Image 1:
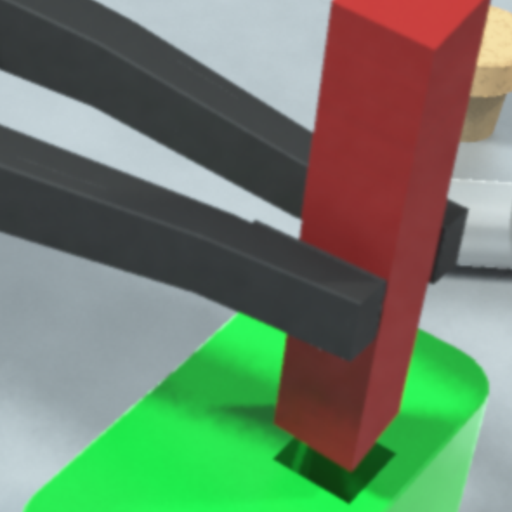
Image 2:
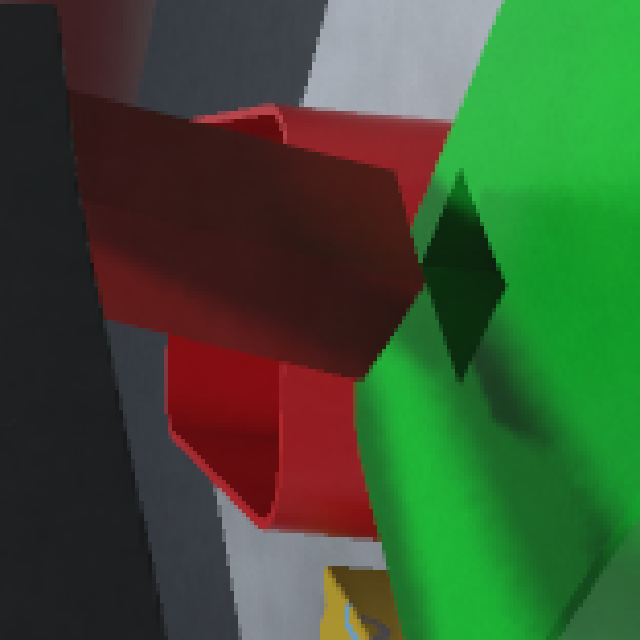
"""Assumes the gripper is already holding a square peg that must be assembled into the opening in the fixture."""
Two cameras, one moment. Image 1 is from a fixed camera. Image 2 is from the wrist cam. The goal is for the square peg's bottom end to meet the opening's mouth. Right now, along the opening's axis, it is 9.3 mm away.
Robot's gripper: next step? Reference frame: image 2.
Tilt the square peg's tail end 8 degrees down in the image and 4 degrees away from the camera, pivoting on its tip. Shift the square peg 1 mm up in the image and 1 mm away from the camera. Then guide it straight in.
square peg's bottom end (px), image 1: (336, 417)
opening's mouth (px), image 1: (334, 456)
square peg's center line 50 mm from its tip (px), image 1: (369, 232)
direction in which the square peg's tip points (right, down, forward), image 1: [0.03, 0.70, 0.71]
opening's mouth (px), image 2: (459, 275)
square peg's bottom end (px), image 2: (379, 274)
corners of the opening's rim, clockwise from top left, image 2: (460, 168), (506, 286), (459, 385), (420, 265)
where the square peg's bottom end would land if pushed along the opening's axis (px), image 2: (462, 281)
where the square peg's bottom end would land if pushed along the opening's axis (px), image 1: (329, 453)
